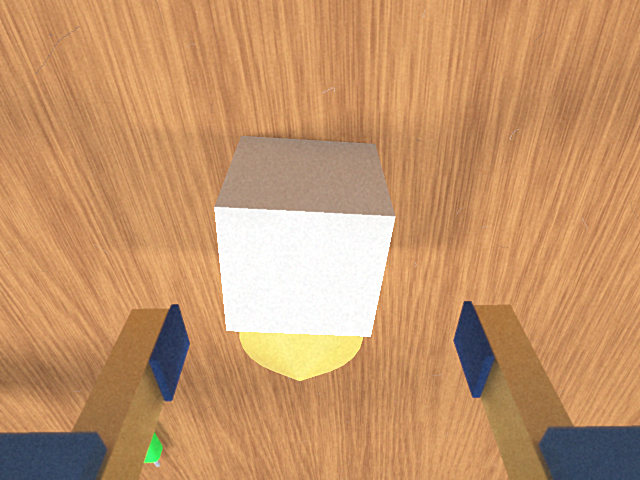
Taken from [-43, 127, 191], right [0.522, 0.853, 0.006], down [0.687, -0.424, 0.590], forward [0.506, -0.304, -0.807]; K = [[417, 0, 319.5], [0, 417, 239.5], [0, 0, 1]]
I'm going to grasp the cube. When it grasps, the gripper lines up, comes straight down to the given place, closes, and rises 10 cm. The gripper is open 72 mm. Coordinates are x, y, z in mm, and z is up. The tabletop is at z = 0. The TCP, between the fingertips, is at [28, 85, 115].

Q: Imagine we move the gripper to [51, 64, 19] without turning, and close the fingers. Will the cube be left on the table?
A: No.
